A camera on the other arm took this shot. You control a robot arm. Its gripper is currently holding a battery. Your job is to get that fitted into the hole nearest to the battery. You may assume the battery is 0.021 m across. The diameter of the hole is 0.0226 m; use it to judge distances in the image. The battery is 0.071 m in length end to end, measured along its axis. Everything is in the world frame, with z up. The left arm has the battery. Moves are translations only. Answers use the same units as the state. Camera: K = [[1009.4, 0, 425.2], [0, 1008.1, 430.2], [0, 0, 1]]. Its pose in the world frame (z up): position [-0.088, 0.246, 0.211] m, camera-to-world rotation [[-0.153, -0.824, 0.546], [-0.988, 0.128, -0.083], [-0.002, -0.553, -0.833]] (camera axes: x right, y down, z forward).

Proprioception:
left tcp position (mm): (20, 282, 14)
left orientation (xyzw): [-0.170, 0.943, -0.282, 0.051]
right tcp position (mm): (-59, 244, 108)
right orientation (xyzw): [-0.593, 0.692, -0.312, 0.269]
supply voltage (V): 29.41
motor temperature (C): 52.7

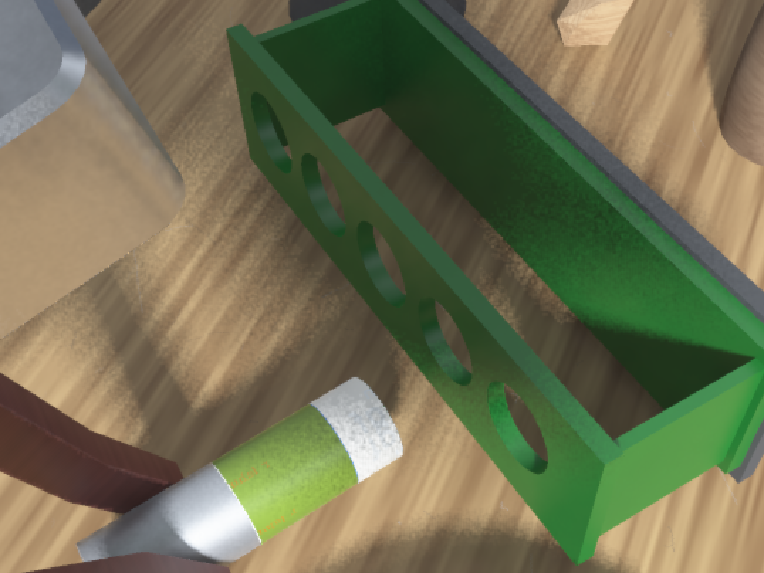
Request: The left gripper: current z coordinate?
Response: 14 mm
